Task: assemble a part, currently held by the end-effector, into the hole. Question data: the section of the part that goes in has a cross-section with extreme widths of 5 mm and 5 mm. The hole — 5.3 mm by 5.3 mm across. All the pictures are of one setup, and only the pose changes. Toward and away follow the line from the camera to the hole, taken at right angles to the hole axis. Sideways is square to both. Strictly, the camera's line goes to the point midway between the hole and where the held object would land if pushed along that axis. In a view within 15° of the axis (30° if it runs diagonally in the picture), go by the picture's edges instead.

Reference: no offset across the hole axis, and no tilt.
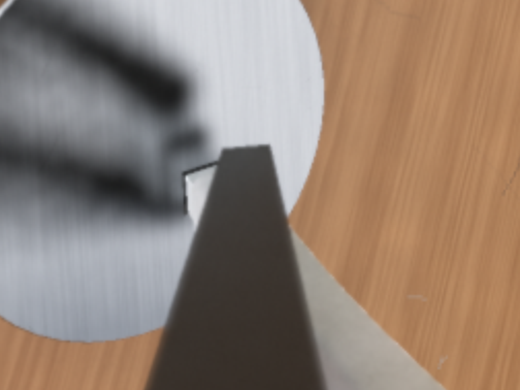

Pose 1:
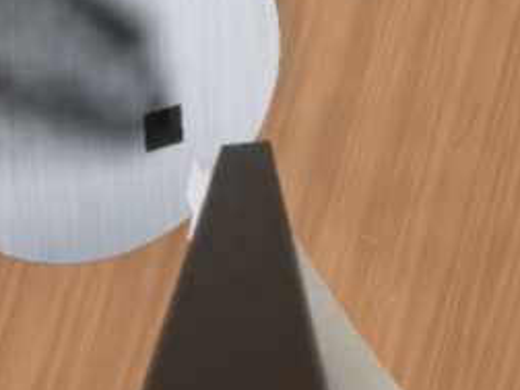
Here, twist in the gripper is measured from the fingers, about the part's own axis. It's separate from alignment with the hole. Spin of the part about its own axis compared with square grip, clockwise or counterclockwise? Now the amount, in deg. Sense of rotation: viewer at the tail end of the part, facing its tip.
15 deg clockwise
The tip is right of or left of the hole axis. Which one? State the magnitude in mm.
1 mm right
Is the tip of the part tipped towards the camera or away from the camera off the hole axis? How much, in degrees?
3 deg towards
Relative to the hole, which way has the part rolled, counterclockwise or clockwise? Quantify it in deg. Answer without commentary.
15 deg clockwise
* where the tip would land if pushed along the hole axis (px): (180, 139)
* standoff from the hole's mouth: 10 mm

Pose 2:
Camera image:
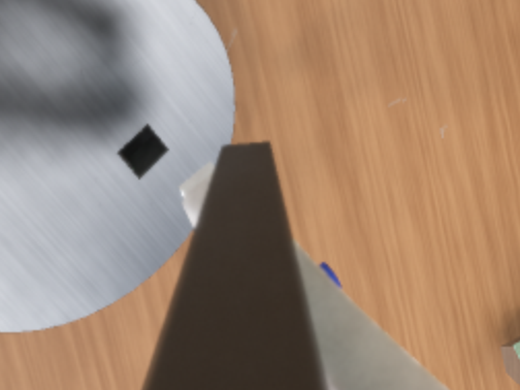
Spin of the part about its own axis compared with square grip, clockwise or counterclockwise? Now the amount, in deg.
22 deg counterclockwise
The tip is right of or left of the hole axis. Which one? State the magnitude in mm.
3 mm right
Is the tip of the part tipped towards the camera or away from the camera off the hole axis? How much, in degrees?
1 deg towards
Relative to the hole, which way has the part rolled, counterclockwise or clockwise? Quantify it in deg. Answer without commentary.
10 deg clockwise
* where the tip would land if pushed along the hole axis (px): (162, 137)
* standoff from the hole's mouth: 16 mm

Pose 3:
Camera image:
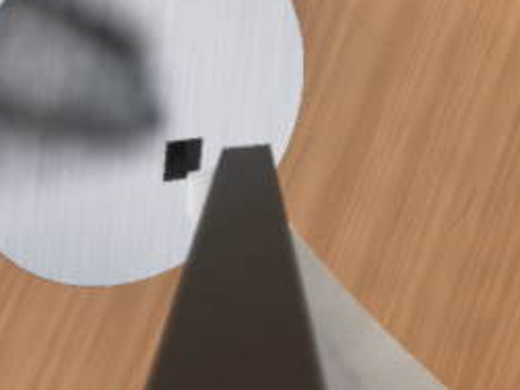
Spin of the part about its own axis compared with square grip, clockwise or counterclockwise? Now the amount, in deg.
5 deg clockwise
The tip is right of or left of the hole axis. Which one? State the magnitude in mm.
0 mm
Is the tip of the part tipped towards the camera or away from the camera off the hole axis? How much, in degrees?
0 deg
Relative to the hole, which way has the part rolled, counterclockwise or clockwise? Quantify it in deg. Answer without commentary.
4 deg counterclockwise
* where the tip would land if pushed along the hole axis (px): (175, 151)
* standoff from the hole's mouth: 11 mm

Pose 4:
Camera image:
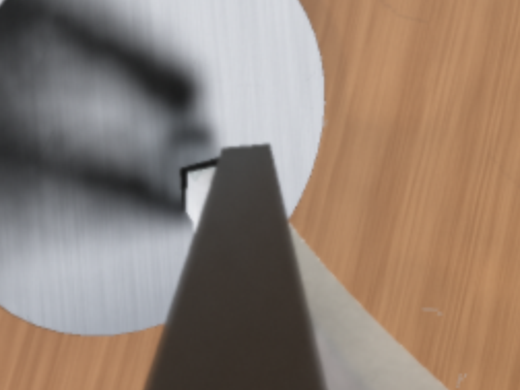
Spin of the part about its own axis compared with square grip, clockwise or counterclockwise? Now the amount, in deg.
6 deg clockwise
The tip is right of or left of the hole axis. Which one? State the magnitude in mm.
0 mm
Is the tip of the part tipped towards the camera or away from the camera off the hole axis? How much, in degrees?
4 deg towards
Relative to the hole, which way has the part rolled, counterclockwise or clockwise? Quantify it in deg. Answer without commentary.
6 deg clockwise
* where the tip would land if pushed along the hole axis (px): (202, 184)
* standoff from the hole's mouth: 1 mm

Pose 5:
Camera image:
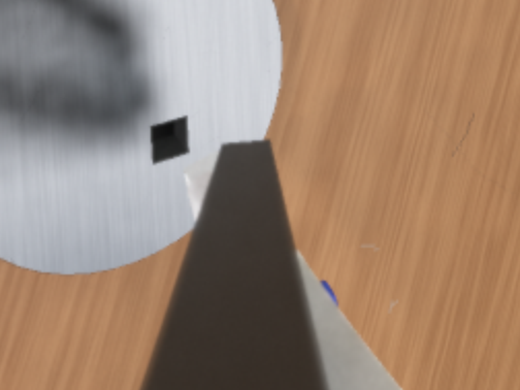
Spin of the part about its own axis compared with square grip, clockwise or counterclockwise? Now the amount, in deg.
12 deg counterclockwise
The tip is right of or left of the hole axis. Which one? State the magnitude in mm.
1 mm right
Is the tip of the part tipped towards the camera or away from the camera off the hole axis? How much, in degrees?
5 deg towards
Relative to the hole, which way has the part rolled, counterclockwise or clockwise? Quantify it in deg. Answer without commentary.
12 deg counterclockwise
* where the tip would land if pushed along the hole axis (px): (170, 131)
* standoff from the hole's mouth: 13 mm

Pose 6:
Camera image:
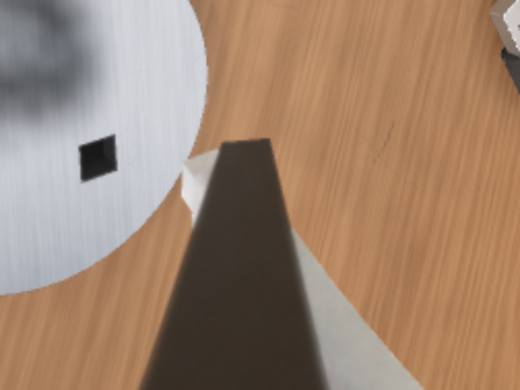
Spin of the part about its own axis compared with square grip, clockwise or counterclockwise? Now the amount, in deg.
0 deg
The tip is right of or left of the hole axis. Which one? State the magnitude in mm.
8 mm right
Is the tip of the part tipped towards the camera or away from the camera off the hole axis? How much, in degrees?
8 deg towards
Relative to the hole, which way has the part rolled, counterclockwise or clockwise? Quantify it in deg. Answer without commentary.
0 deg
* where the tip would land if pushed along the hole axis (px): (134, 107)
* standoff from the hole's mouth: 23 mm

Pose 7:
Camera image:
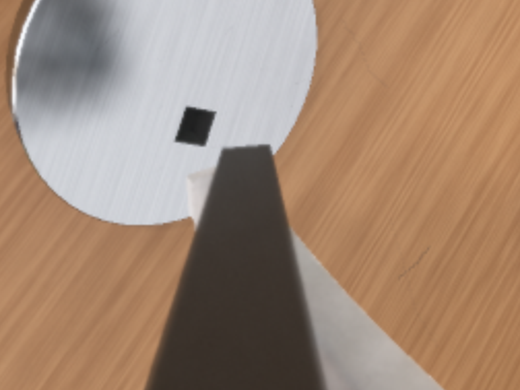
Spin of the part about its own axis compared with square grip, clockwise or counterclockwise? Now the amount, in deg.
0 deg
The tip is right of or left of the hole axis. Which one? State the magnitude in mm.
4 mm left
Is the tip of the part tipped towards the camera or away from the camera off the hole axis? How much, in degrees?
0 deg
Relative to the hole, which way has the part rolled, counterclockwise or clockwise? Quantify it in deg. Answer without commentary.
25 deg counterclockwise
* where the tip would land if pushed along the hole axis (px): (149, 116)
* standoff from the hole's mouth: 23 mm
